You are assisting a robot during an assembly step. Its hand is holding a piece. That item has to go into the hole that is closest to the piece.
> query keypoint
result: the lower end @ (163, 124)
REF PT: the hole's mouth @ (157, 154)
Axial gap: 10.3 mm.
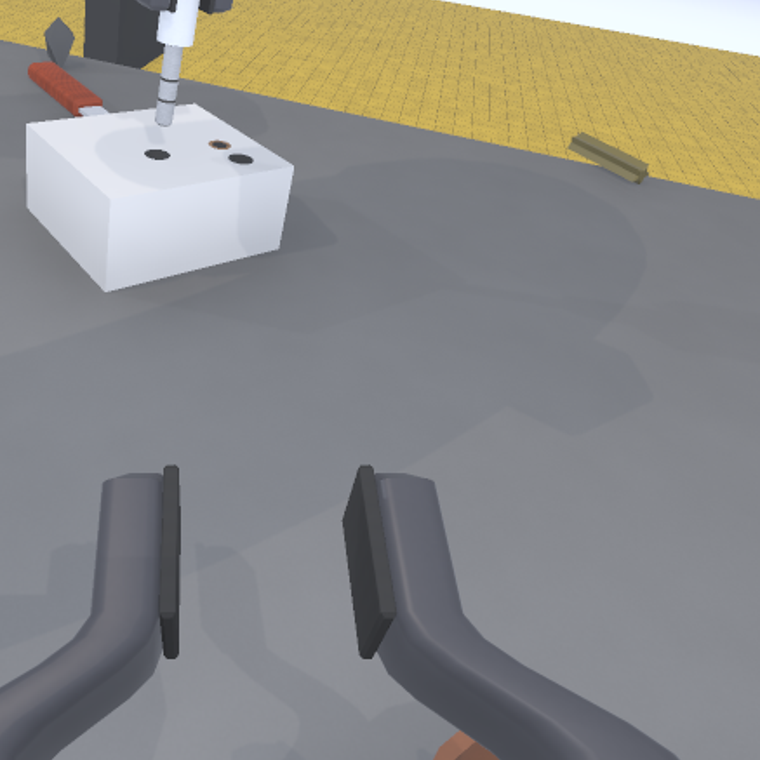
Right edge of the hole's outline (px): (166, 155)
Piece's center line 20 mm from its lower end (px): (170, 70)
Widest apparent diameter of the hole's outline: 19 px
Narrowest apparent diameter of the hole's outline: 7 px
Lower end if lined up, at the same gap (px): (159, 128)
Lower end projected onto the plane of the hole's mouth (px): (160, 150)
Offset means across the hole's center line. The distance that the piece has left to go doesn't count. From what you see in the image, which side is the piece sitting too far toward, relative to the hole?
The right
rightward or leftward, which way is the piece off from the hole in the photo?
rightward
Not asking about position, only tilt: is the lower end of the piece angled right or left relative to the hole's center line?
Left
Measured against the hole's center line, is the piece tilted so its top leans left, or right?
Right
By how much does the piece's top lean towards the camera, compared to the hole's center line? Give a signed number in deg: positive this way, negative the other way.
-2
